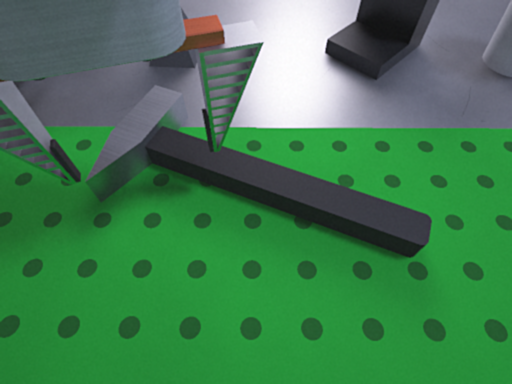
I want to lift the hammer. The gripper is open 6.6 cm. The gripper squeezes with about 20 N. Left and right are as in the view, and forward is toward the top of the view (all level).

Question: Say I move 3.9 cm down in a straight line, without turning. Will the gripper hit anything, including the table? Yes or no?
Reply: Yes
